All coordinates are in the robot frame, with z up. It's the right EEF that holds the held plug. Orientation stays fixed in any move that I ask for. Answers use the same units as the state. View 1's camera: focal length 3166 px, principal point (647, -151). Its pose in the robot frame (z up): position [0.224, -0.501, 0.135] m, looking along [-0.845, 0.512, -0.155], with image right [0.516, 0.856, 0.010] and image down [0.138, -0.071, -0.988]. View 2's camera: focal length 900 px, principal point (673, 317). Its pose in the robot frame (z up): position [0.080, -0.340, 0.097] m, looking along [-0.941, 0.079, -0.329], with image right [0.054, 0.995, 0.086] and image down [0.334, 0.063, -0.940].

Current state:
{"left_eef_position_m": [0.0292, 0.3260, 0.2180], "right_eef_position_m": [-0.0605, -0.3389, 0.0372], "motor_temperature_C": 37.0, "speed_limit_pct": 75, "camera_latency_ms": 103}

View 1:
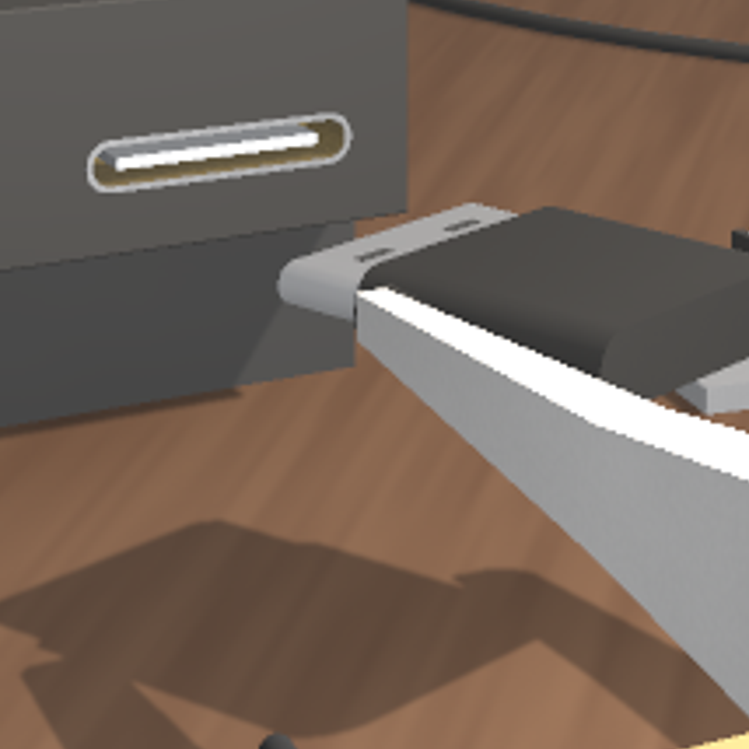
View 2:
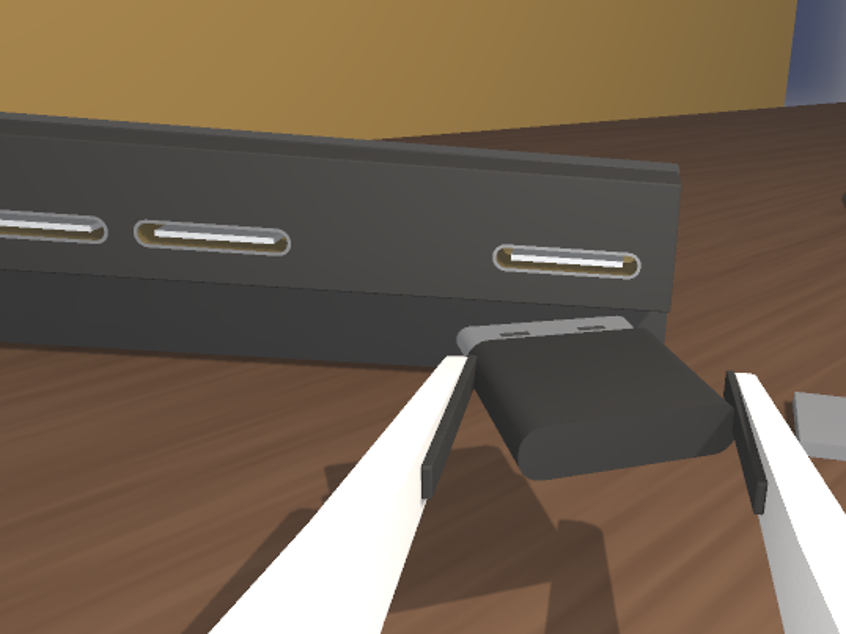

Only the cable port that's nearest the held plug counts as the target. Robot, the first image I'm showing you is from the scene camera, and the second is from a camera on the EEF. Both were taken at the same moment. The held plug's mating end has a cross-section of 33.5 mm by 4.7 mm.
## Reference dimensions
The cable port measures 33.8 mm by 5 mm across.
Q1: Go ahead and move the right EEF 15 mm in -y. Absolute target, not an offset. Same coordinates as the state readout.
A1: [-0.0605, -0.3539, 0.0372]
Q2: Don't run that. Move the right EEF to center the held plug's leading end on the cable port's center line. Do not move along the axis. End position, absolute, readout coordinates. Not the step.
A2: [-0.0605, -0.3373, 0.0375]
